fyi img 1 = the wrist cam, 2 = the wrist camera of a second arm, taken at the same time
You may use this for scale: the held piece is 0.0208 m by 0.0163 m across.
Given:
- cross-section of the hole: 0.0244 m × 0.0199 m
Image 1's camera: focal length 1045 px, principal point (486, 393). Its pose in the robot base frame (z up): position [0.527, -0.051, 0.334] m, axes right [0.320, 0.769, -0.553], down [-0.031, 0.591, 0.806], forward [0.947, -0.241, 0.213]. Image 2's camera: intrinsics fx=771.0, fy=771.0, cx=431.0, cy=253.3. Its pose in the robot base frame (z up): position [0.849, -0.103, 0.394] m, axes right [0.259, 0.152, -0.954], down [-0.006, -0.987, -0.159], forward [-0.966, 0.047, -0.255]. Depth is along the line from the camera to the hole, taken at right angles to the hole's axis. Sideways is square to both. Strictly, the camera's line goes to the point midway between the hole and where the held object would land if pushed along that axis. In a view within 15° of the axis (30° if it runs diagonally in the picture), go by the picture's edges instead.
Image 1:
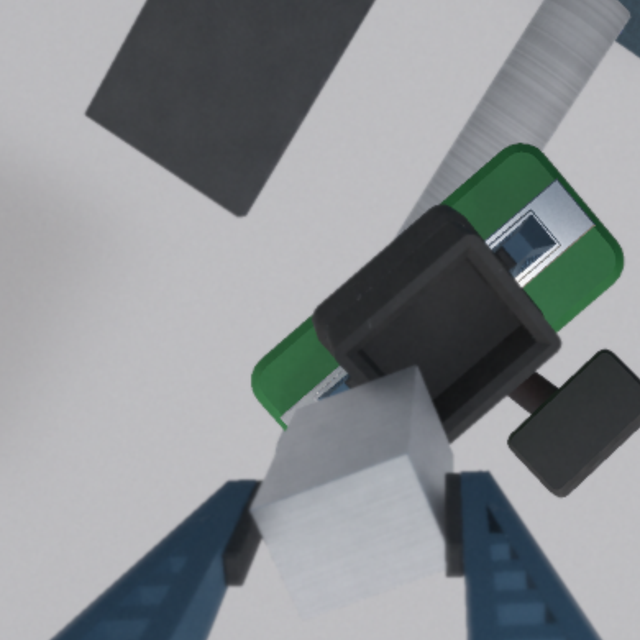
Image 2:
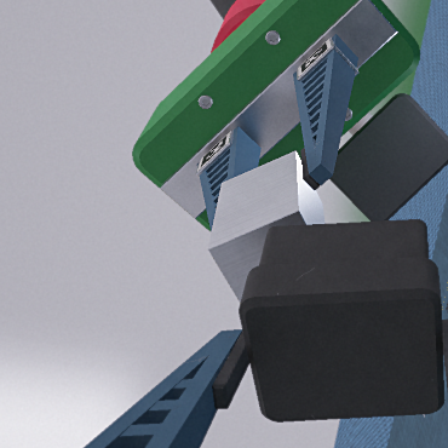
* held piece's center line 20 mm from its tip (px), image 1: (366, 476)
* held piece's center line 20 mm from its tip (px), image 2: (272, 225)
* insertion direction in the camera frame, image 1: [-0.24, -0.31, 0.92]
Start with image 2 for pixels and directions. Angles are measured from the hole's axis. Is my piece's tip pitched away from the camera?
No.
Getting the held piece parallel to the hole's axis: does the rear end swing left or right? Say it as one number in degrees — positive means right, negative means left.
5
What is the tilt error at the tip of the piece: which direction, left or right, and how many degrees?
Right, 5°
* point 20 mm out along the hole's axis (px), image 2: (356, 225)
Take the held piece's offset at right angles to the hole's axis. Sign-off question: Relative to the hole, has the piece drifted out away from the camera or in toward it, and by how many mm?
Out away from the camera, 5.1 mm
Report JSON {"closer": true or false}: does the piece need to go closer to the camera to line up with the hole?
{"closer": true}
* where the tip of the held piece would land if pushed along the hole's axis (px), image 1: (368, 414)
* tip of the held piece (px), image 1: (375, 431)
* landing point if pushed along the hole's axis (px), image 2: (265, 286)
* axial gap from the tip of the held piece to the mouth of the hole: 0.88 cm
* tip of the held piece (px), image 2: (270, 261)
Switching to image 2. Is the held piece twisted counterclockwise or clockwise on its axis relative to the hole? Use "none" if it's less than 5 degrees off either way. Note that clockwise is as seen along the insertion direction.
clockwise
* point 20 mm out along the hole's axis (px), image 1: (478, 384)
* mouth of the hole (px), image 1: (450, 349)
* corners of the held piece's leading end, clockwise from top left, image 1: (296, 409), (416, 364), (453, 453), (335, 497)
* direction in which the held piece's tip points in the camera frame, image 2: [0.17, 0.42, -0.89]
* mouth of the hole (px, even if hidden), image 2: (352, 278)
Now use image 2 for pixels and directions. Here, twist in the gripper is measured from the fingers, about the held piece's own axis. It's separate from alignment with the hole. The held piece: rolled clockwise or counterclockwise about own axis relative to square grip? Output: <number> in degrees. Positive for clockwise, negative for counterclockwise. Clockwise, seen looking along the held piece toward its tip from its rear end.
-19
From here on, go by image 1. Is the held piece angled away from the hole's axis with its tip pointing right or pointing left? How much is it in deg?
9 degrees right
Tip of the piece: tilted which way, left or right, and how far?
9° to the right
